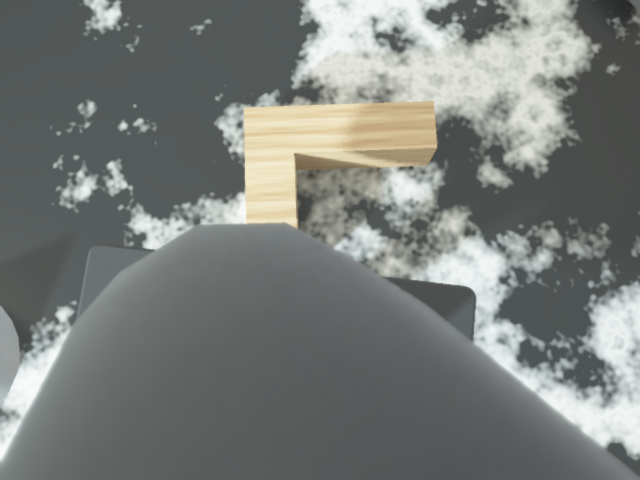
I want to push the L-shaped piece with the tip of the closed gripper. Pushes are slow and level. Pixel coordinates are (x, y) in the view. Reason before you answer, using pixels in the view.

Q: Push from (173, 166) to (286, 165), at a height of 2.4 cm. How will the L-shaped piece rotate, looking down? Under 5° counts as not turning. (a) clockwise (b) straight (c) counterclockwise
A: Center of mass: (314, 168)
Looking along the push, its line passes 0.1 cm right of the center of mass.
That leaves almost no lever to turn it.
Answer: b
